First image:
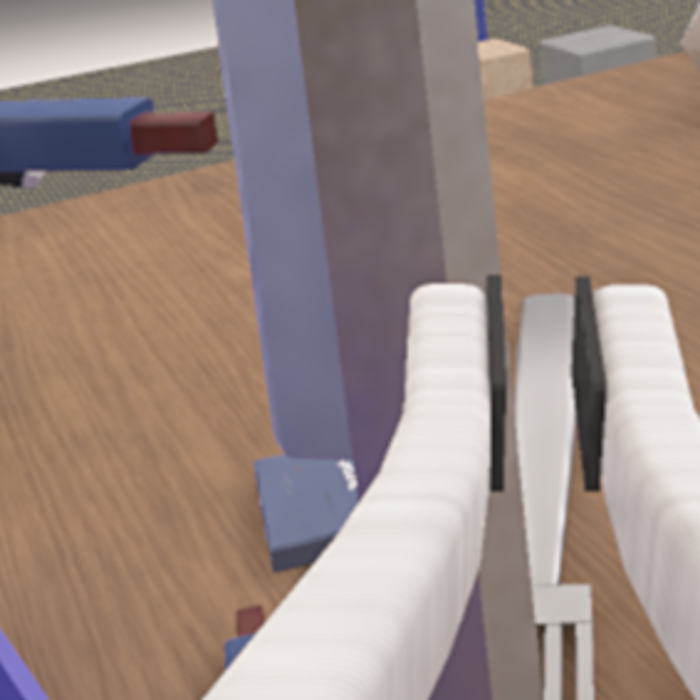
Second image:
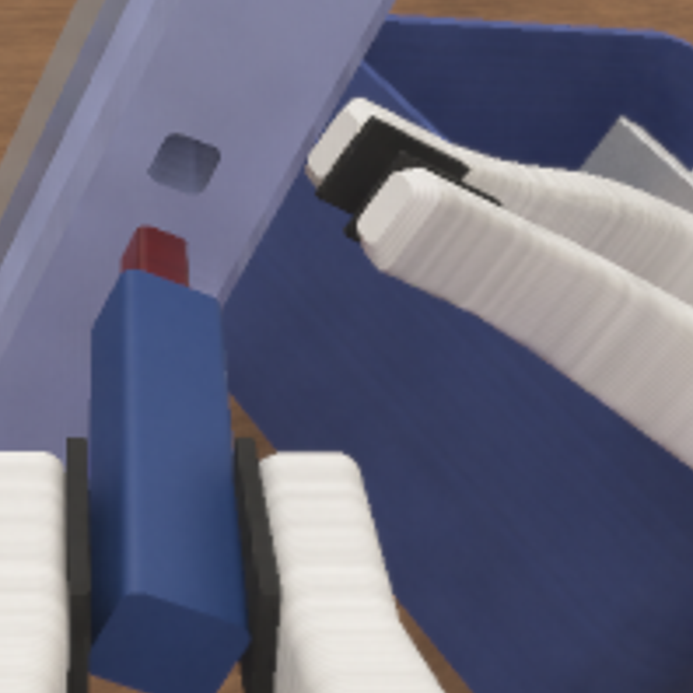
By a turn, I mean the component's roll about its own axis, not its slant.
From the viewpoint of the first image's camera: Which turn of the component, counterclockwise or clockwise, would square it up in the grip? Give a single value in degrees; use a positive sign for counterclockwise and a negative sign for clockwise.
-22.3
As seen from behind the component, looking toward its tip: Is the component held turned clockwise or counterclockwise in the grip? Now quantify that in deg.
Clockwise, 22.3°
